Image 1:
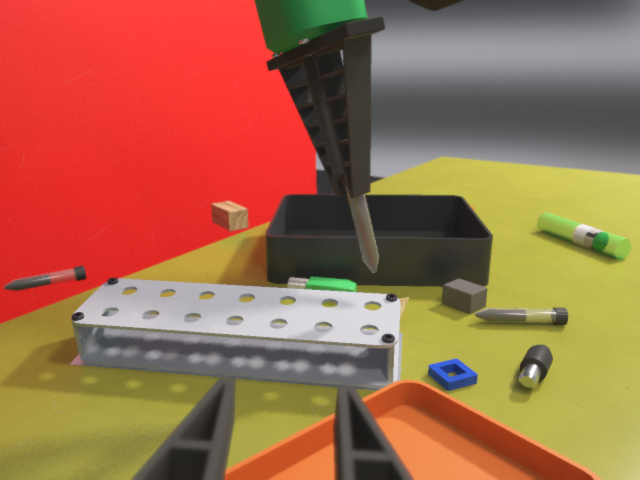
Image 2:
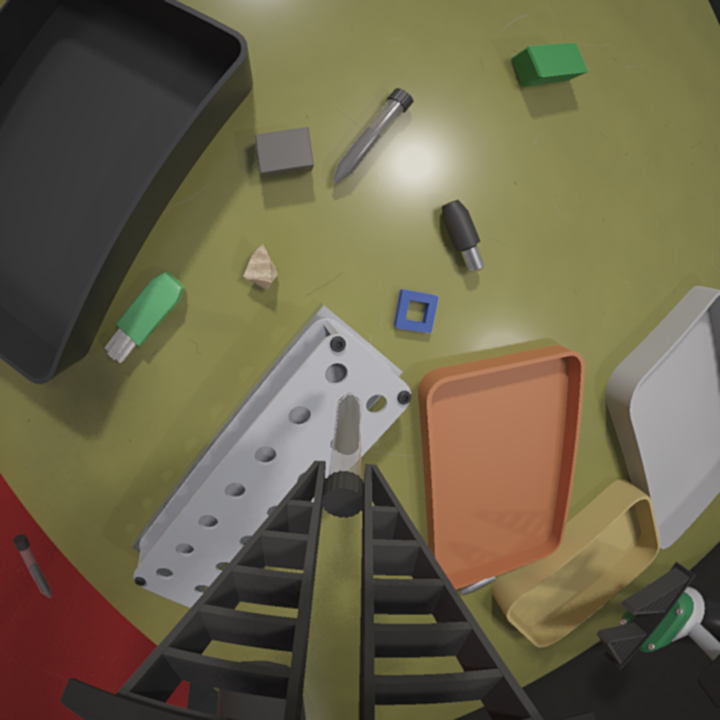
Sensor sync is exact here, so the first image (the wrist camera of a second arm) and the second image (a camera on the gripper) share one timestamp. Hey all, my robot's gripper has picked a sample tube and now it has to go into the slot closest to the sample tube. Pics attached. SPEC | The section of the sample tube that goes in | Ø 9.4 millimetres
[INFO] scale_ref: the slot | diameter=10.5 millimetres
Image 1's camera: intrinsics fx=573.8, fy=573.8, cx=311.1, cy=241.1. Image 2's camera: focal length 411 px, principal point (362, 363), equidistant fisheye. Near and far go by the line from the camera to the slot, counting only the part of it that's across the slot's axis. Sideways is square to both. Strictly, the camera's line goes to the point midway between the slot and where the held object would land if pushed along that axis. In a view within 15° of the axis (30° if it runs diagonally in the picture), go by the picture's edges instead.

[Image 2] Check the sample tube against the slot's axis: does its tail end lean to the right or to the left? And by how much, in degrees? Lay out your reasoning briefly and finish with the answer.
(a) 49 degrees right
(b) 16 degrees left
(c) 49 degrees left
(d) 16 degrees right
Tip at (350, 394)
50 mm back along its center line: (344, 479)
If it were straight, that would be at (393, 466)
The difference has a component of 49.0 px to the left
At about 3.46 px/mm, that's 49.0 / 3.46 = 14.2 mm
Its tail end leans asin(14.2 / 50) = 16° that way, so its tip points to the right
So: b
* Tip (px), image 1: (374, 272)
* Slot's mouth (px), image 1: (372, 305)
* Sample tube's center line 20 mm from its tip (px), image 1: (366, 239)
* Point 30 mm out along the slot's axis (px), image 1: (373, 260)
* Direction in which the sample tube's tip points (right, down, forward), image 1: [0.24, 0.94, 0.22]
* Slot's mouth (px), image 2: (336, 374)
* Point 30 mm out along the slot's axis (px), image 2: (353, 403)
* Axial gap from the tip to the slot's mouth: 22.5 mm
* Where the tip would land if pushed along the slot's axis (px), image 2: (337, 373)
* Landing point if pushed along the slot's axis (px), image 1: (373, 305)
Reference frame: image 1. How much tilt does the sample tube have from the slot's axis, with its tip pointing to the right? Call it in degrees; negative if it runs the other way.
14
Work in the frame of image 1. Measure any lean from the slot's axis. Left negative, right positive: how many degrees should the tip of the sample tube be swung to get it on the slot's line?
-14°
